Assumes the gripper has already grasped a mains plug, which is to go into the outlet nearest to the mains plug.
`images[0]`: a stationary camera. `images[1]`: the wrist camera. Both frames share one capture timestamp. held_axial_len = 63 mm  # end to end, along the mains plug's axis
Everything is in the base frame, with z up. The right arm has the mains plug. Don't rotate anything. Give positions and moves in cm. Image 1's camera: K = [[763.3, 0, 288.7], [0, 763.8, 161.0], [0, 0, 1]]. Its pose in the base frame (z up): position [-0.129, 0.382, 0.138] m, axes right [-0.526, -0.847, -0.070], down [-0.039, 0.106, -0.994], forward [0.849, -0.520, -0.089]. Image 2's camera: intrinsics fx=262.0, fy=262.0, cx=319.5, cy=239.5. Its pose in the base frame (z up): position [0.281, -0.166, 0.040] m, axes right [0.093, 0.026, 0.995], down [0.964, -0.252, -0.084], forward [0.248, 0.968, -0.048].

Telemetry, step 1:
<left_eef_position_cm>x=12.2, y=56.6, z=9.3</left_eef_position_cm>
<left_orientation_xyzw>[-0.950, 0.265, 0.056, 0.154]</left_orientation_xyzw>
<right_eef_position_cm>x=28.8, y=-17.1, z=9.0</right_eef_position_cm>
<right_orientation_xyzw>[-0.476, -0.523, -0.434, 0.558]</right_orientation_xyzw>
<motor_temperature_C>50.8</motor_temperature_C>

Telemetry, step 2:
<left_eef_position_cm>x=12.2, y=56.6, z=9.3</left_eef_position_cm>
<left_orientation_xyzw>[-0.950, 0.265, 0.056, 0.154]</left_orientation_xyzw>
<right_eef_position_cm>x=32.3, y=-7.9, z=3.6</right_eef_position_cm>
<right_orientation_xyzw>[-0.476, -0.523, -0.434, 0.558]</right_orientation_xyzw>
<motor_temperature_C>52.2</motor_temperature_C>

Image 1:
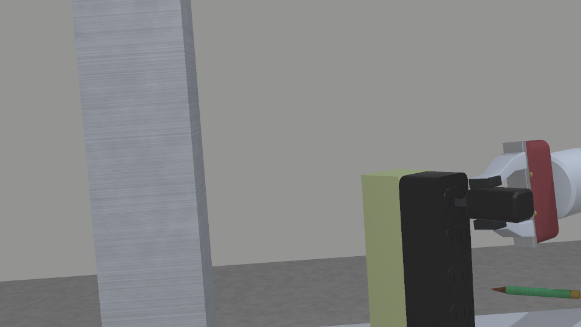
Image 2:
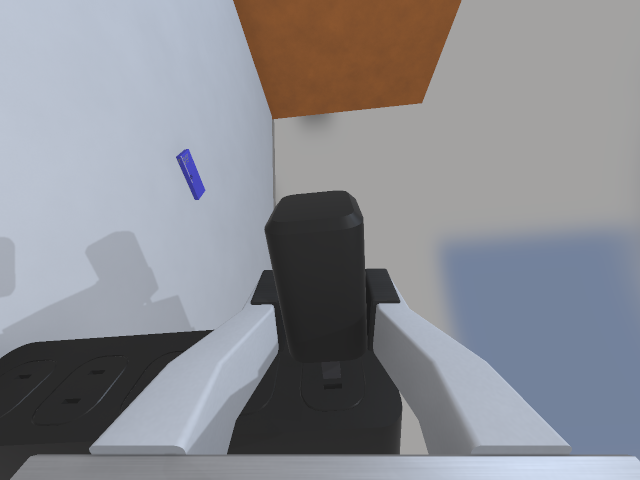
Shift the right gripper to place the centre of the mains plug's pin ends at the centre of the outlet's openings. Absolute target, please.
x=32.8, y=-7.8, z=3.6
